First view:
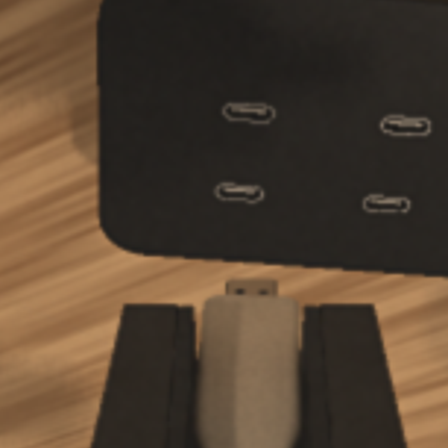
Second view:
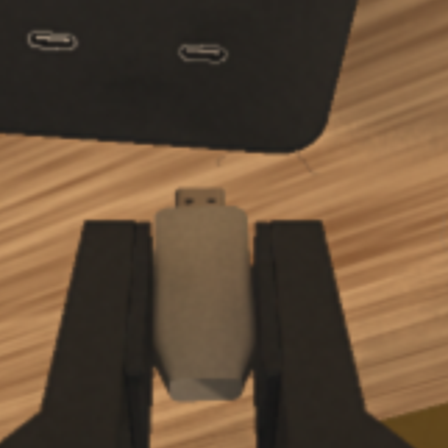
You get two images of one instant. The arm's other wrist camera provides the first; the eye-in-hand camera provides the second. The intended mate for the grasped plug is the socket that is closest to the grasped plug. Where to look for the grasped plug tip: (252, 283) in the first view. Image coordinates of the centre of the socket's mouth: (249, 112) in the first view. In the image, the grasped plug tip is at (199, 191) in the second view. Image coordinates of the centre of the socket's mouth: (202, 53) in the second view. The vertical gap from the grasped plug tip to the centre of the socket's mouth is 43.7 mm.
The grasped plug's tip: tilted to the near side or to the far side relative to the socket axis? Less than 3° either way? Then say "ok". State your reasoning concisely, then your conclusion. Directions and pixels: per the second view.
If it were straight, the grasped plug would be seen about 44° from end-on
It's seen about 46° from end-on
Its back end leans 46 - 44 = 2° to the far side, so its tip points to the near side
So: ok
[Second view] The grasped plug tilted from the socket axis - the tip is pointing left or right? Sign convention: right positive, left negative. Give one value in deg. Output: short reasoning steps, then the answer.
Tip at (199, 191)
30 mm back along its center line: (204, 346)
If it were straight, that would be at (199, 341)
The difference has a component of 5.4 px right
At about 7.2 px/mm, that's 5.4 / 7.2 = 0.8 mm
Its back end leans asin(0.8 / 30) = 2° that way, so its tip points left
So: -2
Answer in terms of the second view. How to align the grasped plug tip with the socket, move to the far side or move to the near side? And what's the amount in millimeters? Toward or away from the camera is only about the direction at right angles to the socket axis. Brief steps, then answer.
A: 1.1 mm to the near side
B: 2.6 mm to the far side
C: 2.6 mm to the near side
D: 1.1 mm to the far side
The second view: tip at (199, 191), socket at (202, 53)
The first view: tip at (252, 283), socket at (249, 112)
Let g be the gap along the axis, d the offset away from the second view's camera, and s the offset to the right in the second view
s ≈ -0.5 mm
In the second view it looks 22.7 mm out along the axis: 0.57 g + 0.82 d = 22.7
In the first view it looks 26.6 mm out along the axis: 0.56 g - 0.83 d = 26.6
Solving: g = 43.6 mm, d = -2.6 mm
So: B
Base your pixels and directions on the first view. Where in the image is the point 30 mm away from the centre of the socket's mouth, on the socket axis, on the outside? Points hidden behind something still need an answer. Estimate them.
(249, 213)
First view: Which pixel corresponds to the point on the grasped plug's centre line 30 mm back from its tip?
(247, 436)
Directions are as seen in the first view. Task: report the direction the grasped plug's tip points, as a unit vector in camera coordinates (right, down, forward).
[0.02, -0.62, 0.79]
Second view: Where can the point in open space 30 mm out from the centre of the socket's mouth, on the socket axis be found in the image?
(202, 149)
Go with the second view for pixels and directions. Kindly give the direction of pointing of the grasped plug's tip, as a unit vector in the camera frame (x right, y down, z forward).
[-0.02, -0.68, 0.74]
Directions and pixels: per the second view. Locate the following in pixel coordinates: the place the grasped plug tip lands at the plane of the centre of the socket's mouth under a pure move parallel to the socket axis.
(200, 42)
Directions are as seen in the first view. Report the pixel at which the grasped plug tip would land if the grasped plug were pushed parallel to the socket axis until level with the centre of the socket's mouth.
(251, 124)
